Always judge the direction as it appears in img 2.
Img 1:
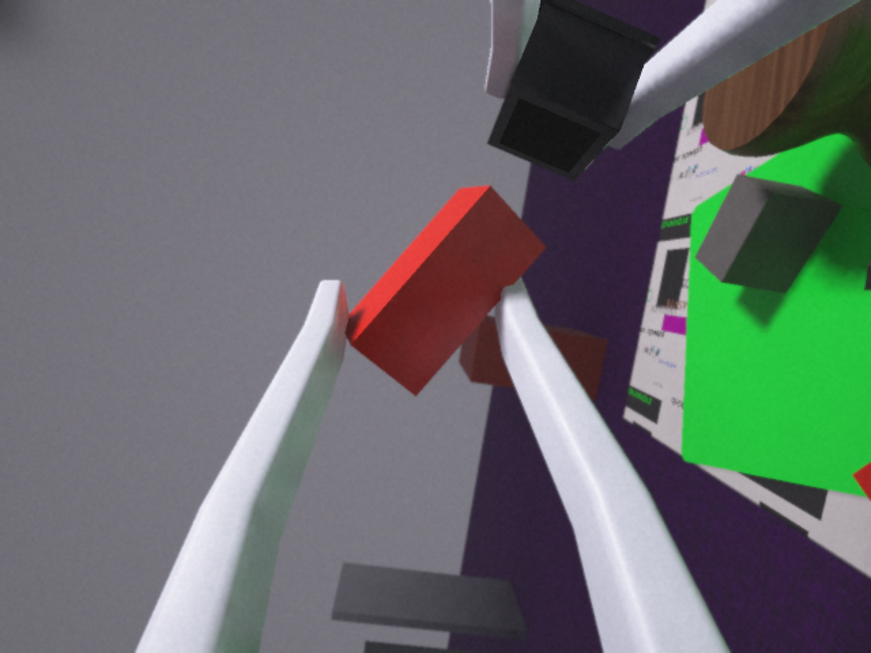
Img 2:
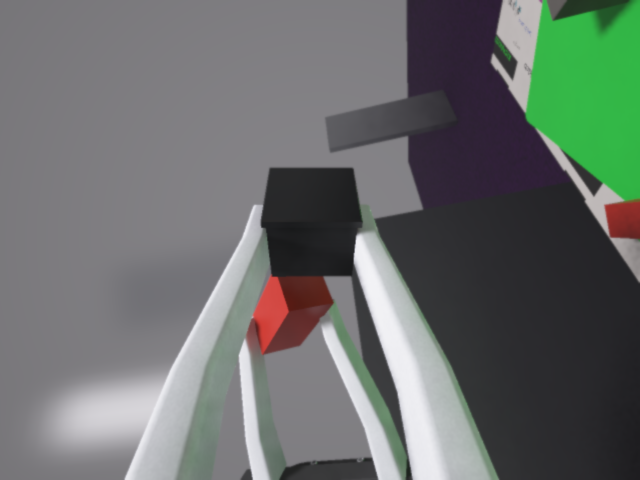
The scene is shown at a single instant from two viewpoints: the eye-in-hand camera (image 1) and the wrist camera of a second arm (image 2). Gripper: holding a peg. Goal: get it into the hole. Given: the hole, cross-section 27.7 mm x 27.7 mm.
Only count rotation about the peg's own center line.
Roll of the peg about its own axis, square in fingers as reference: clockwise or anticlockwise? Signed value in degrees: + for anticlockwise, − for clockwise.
21
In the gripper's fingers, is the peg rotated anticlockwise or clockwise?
anticlockwise
